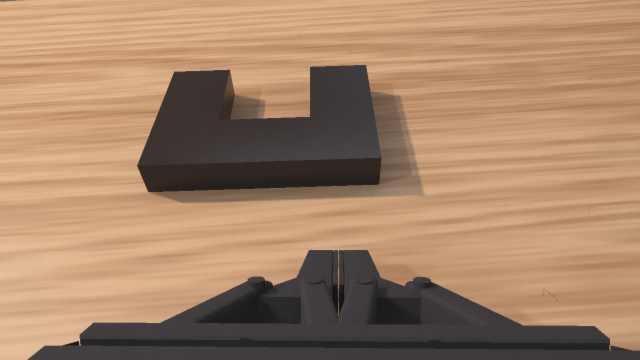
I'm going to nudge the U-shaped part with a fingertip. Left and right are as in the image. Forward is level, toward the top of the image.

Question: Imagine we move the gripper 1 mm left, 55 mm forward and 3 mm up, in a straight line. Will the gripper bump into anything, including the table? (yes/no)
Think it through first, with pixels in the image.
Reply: Path of the gripper's tip: (338, 263) to (331, 150)
Height above the table: 11 mm to 15 mm
After 48 mm, a finger hits the U-shaped part at (307, 160).
Answer: yes

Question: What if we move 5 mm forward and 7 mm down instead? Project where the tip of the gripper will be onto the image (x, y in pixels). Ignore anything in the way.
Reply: (338, 263)
